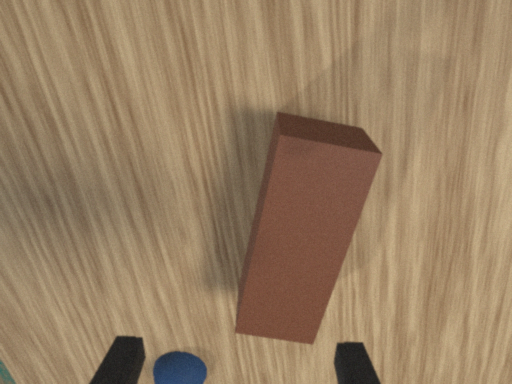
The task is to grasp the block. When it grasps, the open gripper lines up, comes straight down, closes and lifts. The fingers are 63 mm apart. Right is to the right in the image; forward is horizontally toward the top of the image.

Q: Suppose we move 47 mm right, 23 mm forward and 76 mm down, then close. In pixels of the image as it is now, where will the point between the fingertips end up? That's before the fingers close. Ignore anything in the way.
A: (344, 186)

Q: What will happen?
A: A finger hits the block on the way in.
